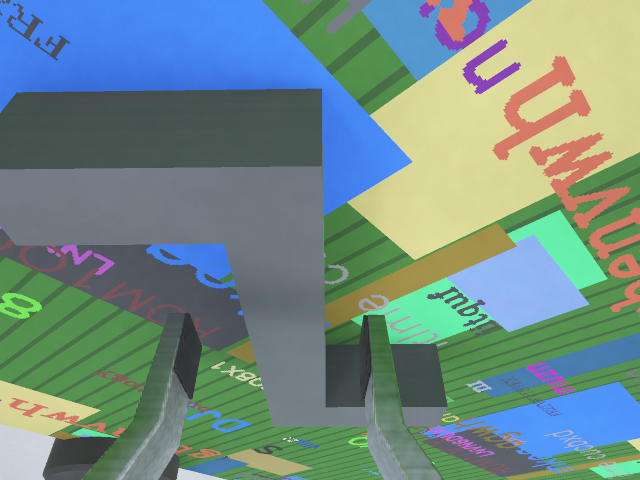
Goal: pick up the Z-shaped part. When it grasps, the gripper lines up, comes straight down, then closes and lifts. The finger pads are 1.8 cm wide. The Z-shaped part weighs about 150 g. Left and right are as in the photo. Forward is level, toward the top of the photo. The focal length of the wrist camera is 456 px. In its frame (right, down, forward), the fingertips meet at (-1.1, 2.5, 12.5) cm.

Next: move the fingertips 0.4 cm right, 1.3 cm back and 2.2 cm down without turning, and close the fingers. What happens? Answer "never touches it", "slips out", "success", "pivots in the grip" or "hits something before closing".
success
